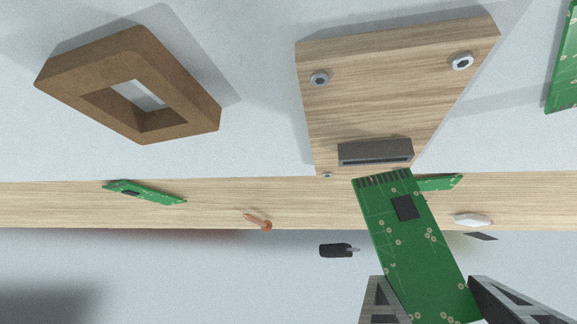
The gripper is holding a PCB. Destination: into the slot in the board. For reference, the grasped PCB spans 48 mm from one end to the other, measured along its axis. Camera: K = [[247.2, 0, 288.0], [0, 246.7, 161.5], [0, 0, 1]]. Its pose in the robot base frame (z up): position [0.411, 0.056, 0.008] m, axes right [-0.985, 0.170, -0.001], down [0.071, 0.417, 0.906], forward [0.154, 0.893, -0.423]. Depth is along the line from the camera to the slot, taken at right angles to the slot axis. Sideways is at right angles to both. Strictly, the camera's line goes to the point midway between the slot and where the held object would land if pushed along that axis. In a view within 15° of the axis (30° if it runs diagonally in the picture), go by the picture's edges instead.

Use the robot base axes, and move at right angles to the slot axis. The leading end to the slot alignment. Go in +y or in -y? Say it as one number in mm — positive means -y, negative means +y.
0
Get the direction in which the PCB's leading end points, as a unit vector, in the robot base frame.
[0.21, 0.01, -0.98]
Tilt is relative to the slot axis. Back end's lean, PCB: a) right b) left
a
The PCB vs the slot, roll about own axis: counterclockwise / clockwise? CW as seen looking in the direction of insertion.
clockwise
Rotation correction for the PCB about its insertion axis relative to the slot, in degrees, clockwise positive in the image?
-8
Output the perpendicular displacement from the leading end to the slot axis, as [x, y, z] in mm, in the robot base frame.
[1.0, 0.0, 0.0]
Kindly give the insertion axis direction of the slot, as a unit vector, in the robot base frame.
[0.00, 0.00, -1.00]
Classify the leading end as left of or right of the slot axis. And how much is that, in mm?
1 mm right
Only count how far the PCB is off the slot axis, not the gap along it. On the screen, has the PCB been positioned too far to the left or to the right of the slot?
It has been positioned too far to the right.
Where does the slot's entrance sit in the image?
[374, 161]
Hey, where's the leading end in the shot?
[379, 173]
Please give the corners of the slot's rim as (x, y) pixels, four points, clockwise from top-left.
[343, 161], [408, 157], [406, 160], [342, 165]
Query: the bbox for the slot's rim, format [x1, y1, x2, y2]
[342, 157, 408, 165]
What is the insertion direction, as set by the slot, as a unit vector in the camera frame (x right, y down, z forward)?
[0.00, -0.91, 0.42]
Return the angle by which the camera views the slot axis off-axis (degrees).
66
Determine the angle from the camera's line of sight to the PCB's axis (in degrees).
71
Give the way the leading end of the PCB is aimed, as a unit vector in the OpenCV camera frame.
[-0.21, -0.87, 0.46]
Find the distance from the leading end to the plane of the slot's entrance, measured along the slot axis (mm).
5
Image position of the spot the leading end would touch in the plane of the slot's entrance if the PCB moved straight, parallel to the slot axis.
[377, 161]
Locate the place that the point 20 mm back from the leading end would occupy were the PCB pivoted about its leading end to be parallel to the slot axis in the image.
[389, 230]
